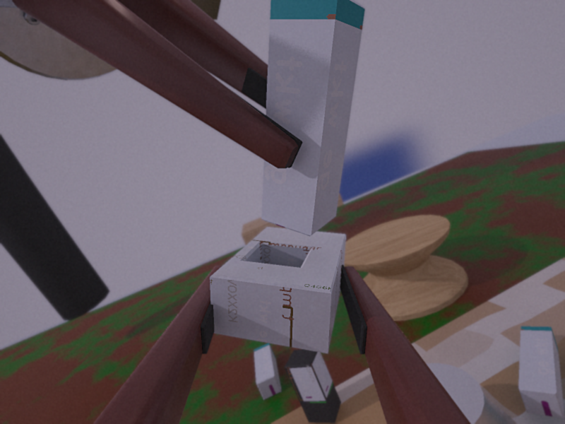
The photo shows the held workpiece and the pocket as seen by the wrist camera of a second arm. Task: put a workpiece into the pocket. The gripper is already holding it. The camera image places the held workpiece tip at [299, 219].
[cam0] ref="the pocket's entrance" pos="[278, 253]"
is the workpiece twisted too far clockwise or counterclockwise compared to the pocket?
clockwise
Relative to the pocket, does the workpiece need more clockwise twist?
No.
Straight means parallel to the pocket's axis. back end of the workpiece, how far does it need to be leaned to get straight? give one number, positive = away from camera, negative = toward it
+10°
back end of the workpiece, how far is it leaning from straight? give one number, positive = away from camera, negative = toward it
-10°
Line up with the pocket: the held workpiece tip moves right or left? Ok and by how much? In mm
left, 6.1 mm
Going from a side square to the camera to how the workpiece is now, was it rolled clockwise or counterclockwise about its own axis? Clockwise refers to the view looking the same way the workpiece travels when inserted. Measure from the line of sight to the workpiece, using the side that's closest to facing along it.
clockwise
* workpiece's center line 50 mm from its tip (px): [316, 34]
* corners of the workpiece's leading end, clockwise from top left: [264, 220], [291, 205], [332, 218], [309, 236]
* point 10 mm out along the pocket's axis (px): [279, 222]
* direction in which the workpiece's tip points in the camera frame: [-0.07, 0.92, 0.39]
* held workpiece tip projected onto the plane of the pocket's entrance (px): [298, 255]
